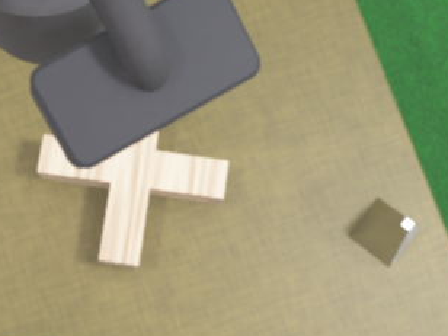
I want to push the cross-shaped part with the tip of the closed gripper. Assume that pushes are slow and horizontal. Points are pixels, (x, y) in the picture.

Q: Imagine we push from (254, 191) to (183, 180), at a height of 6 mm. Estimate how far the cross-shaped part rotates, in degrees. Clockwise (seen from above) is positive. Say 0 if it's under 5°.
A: 0

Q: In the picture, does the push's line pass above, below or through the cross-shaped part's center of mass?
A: Through it

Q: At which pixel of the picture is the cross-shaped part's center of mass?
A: (133, 170)

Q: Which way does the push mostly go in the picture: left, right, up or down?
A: left
